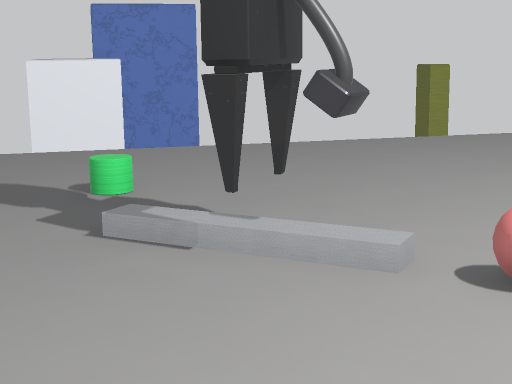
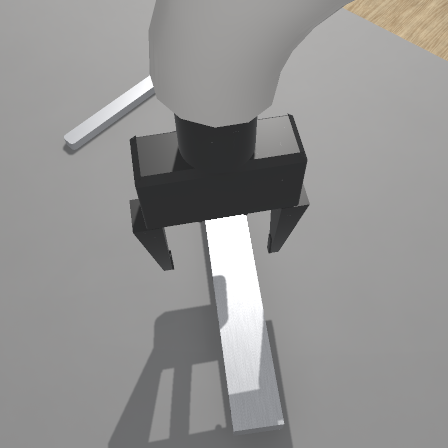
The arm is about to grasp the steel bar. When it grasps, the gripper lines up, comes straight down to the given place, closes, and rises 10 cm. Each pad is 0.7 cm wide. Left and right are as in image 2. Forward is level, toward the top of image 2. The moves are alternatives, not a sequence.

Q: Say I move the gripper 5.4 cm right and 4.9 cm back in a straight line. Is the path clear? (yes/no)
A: yes

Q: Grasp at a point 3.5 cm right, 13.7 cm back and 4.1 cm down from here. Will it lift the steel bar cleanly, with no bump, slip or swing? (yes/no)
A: no
